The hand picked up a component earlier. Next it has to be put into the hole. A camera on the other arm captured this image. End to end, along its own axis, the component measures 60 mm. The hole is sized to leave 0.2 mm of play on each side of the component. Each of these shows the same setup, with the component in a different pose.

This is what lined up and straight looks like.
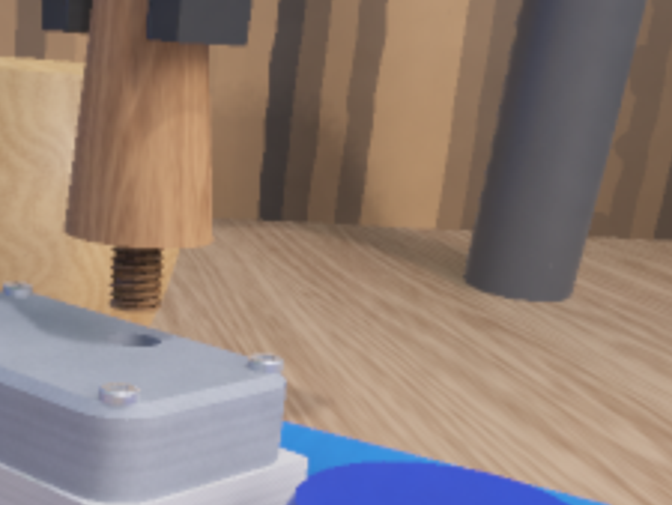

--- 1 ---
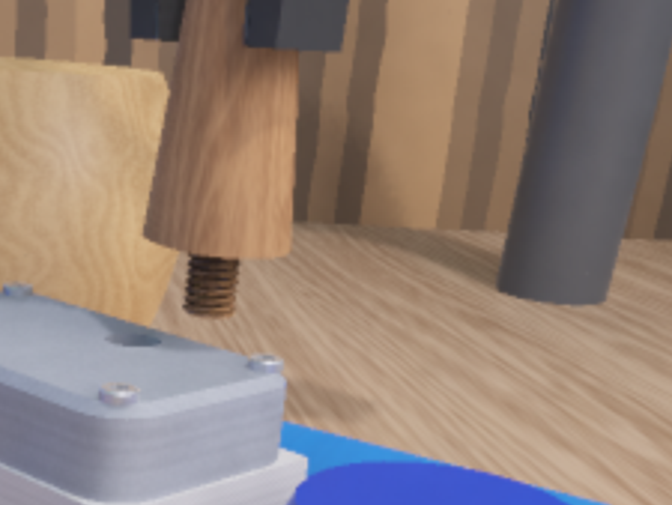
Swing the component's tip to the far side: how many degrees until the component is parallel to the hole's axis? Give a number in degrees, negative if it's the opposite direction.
-2.3
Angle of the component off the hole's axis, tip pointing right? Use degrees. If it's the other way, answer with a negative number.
-2.0
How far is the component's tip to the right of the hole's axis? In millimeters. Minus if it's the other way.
13.7
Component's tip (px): (208, 312)
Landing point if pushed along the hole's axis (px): (205, 345)

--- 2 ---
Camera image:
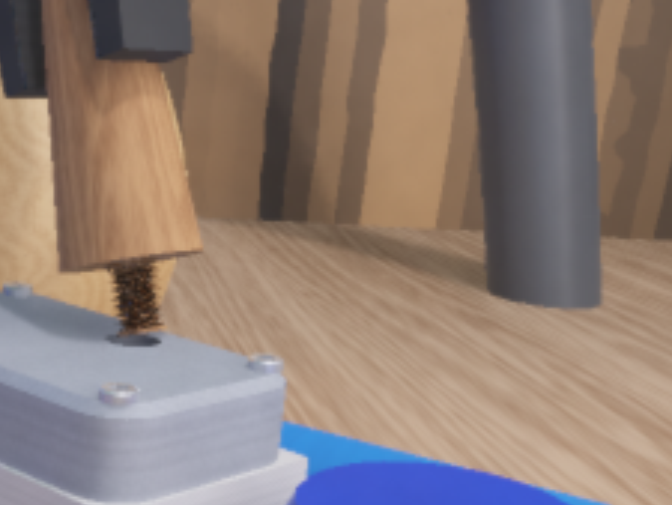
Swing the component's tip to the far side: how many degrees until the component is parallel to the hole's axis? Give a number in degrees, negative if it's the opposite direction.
13.3
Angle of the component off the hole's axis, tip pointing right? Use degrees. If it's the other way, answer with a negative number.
12.0
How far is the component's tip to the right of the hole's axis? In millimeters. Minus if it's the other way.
1.6
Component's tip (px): (142, 333)
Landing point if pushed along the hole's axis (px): (141, 341)

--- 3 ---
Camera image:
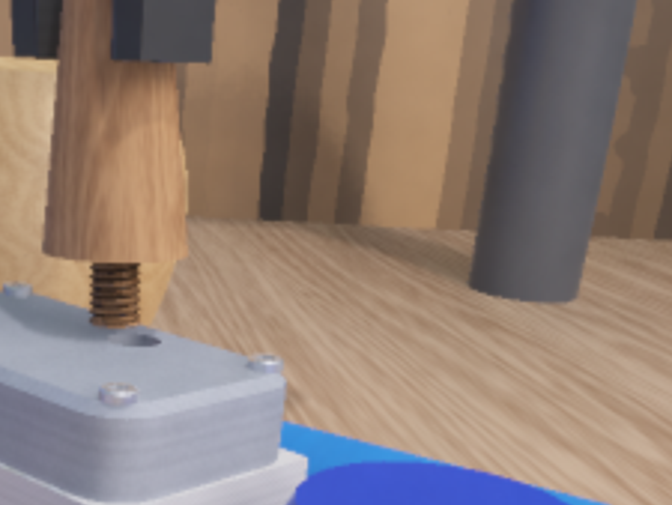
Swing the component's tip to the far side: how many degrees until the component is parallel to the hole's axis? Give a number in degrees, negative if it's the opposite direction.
2.1
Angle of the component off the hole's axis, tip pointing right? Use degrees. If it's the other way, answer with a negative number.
2.2
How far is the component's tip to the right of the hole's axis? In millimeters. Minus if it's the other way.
-3.6
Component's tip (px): (114, 323)
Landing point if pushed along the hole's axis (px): (114, 335)

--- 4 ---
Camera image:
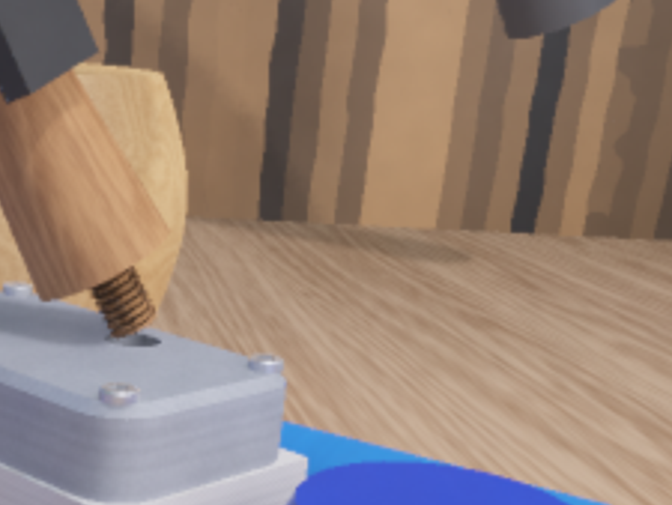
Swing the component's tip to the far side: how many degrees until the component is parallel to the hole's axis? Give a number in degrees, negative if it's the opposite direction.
-4.5
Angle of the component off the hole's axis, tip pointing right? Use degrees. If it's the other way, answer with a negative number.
29.5
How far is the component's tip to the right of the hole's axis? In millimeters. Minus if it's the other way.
0.3
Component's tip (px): (135, 325)
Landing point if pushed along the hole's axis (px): (134, 338)

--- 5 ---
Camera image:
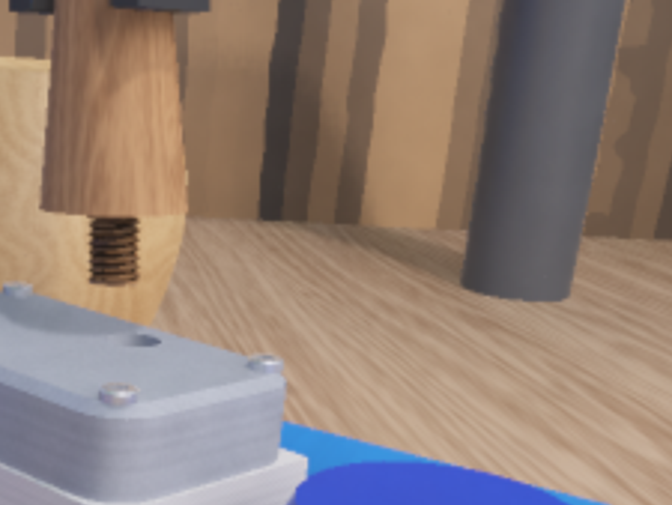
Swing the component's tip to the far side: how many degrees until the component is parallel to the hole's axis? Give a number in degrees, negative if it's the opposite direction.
2.9
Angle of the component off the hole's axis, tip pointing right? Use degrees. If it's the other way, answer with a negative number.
2.5
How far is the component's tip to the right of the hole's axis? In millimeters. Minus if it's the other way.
-4.1
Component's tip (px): (113, 282)
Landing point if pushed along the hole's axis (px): (111, 335)

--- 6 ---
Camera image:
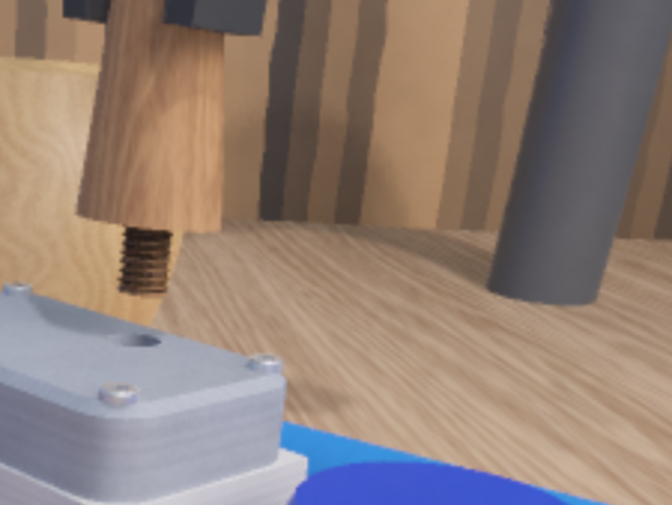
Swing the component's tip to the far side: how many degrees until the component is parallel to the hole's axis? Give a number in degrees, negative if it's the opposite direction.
2.8
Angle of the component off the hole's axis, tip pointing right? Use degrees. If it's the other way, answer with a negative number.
-2.2
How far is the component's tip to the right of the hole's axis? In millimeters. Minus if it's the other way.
1.2
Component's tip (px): (142, 292)
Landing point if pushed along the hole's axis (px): (139, 335)
